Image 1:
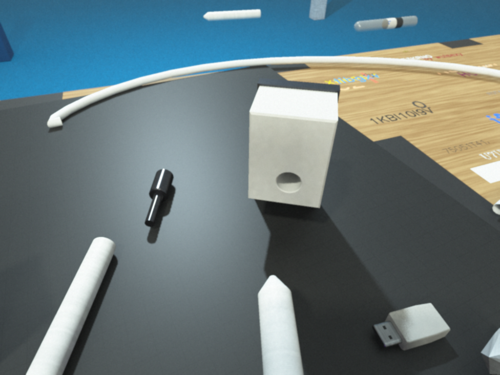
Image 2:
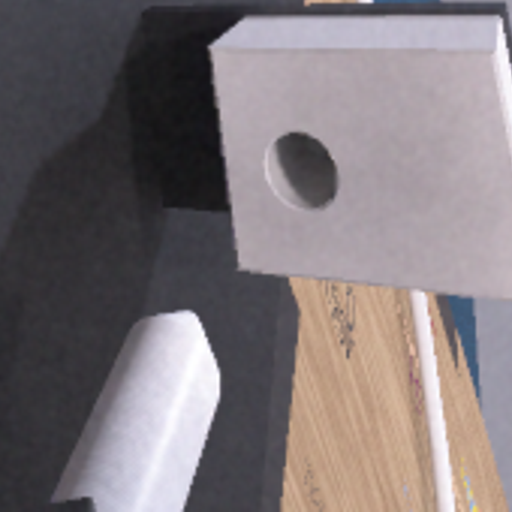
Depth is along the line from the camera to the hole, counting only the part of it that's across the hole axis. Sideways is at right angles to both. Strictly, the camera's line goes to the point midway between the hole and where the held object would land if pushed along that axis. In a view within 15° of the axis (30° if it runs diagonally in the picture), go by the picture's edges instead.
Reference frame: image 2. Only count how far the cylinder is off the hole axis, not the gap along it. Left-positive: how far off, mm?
1.8 mm
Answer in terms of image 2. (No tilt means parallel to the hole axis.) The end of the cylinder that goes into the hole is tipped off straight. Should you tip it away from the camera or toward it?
away
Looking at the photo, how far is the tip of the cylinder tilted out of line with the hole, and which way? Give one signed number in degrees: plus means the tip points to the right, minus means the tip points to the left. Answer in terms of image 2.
-8°
